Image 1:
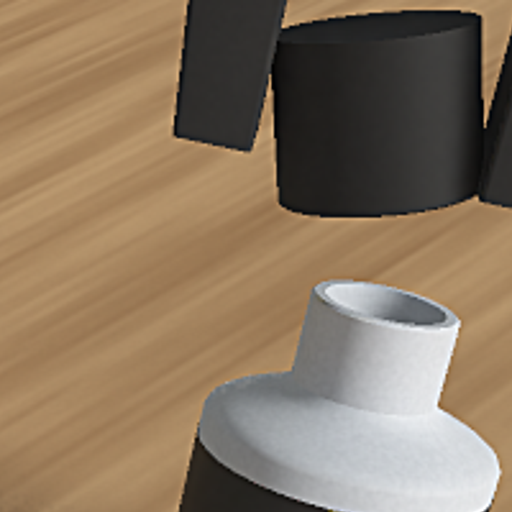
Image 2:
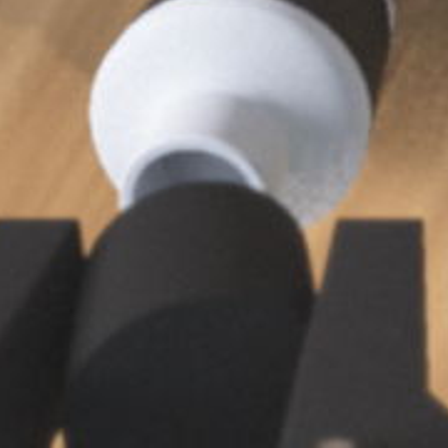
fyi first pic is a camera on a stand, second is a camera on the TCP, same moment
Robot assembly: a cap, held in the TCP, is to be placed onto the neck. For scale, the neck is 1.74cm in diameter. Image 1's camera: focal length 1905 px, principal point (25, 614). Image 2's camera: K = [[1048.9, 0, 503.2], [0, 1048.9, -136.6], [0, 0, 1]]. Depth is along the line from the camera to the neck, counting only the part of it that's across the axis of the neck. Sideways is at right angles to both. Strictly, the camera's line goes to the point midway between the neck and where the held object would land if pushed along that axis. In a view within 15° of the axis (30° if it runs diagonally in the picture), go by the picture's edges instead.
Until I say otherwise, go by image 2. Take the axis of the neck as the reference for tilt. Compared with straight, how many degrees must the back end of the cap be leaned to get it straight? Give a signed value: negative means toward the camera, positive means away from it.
+7.5°
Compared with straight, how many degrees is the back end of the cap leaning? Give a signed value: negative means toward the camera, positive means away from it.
-7.5°
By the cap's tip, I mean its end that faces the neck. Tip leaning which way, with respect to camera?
Away from the camera.
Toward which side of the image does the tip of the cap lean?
Left
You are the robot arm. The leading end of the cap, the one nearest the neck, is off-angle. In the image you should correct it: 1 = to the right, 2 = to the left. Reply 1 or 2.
1
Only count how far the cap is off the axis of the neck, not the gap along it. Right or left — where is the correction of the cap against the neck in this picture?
Left
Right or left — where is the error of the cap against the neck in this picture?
Right
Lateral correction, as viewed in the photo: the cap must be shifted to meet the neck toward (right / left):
Left
